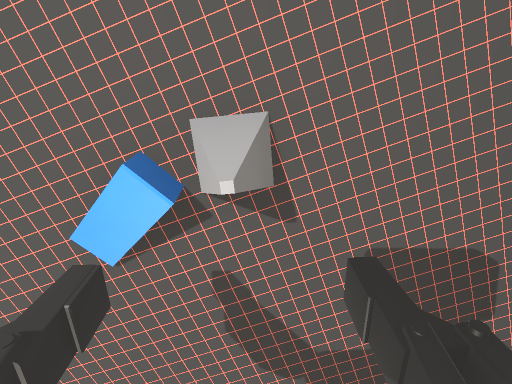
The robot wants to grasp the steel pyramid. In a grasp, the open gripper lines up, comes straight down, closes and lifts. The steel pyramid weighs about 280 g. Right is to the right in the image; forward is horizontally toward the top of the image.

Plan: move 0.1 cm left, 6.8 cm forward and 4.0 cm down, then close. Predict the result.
The fingers miss it, and close on air.

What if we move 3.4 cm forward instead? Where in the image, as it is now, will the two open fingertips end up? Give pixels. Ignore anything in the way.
(89, 202) and (355, 196)

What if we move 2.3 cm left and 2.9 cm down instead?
(84, 246) and (278, 240)

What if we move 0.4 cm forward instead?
(104, 276) and (346, 269)
